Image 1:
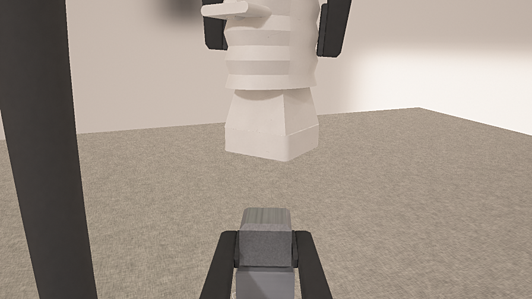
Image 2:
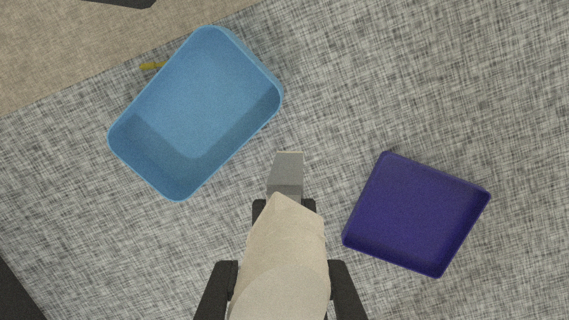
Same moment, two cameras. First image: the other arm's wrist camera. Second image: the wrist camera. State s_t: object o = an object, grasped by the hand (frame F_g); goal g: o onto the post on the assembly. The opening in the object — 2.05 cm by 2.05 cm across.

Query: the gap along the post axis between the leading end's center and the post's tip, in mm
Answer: 27.2 mm
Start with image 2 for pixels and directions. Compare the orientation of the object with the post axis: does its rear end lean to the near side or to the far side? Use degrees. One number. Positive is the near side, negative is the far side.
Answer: -2
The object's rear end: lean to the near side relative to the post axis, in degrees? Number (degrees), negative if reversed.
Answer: -2
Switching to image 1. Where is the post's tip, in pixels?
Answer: (266, 215)
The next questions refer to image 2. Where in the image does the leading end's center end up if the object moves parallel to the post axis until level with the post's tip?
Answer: (287, 207)
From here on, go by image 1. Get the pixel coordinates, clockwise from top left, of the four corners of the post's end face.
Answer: (248, 207), (285, 207), (286, 224), (244, 223)
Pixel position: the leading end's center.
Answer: (272, 148)
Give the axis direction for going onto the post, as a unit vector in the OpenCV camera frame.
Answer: [-0.01, 0.98, 0.22]
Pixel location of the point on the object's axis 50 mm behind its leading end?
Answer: (274, 15)
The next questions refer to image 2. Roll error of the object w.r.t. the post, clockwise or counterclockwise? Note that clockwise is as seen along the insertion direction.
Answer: Clockwise
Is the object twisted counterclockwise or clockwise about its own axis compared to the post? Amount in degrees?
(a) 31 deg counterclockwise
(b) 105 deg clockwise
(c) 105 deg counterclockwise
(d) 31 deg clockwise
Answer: d
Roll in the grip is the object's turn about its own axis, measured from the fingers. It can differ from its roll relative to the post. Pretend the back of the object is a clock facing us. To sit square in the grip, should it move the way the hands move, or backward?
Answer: It should move backward, 31°.
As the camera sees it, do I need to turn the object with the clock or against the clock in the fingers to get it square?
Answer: against
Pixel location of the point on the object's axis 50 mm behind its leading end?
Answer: (279, 286)
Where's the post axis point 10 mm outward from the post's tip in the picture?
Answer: (282, 219)
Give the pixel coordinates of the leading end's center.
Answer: (285, 226)
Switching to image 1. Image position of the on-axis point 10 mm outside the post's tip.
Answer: (266, 192)
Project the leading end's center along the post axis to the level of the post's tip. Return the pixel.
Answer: (272, 212)
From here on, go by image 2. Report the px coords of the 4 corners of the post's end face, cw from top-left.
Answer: (269, 199), (297, 199), (297, 226), (269, 225)
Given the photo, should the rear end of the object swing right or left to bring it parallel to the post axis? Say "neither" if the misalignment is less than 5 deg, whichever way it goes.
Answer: neither
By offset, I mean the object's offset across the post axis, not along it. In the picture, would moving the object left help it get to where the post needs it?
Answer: Yes
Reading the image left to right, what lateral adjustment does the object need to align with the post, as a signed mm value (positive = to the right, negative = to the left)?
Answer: -2.0 mm
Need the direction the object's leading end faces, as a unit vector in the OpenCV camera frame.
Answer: [0.05, -0.26, 0.97]
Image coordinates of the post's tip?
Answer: (283, 212)
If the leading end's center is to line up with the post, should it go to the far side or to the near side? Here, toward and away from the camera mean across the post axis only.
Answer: Far side
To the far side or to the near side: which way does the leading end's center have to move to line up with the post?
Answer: Far side
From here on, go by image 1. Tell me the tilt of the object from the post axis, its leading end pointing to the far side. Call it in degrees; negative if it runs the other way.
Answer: +2
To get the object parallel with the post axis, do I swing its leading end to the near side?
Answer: Yes
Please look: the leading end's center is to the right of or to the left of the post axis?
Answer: Right
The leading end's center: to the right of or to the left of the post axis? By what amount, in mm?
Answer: Right, 2.5 mm
